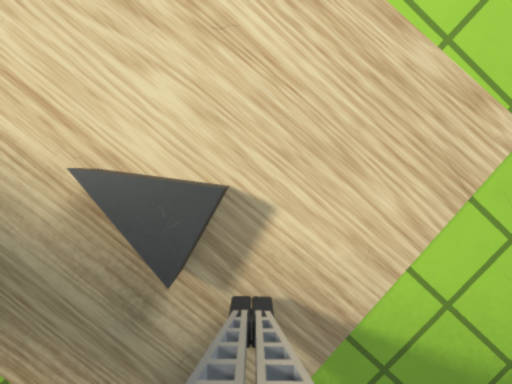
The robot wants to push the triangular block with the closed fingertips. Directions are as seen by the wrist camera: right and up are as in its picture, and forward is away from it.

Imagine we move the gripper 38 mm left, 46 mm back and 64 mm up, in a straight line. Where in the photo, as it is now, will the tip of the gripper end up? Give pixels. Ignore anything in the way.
(150, 188)

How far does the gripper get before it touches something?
All the way
